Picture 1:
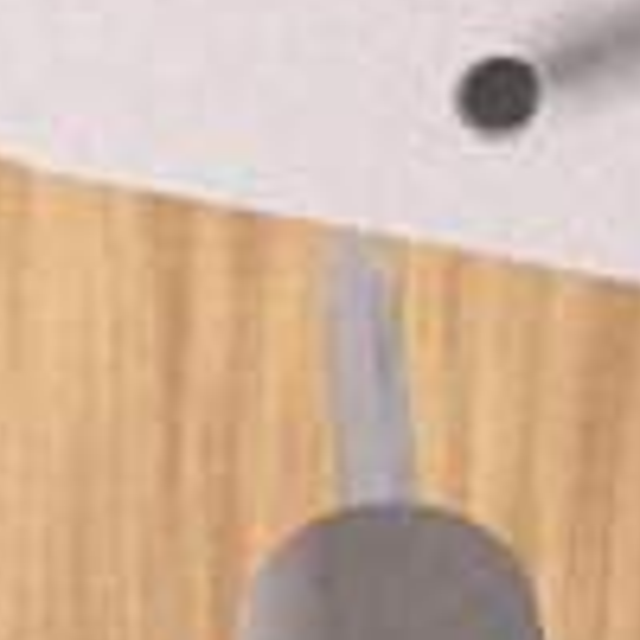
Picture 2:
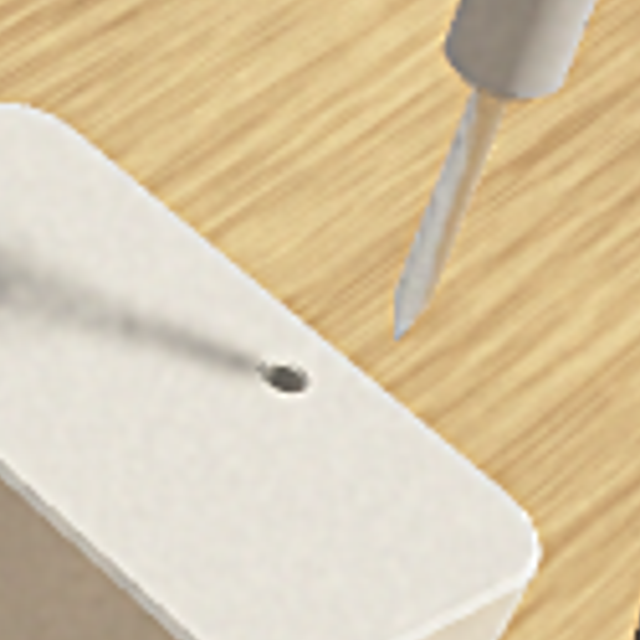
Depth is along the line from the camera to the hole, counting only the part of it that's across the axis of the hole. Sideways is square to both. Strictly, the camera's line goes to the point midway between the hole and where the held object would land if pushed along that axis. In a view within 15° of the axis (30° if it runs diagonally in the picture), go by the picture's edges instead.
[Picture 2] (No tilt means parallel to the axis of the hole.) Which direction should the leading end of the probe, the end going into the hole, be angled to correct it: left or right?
left

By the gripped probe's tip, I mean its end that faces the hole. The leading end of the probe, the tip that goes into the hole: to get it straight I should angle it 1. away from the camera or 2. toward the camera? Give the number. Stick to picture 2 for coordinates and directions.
1

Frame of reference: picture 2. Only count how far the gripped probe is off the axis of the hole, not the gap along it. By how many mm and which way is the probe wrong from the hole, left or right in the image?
8.3 mm right

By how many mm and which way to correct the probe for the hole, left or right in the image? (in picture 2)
8.3 mm left

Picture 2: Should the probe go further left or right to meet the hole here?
left
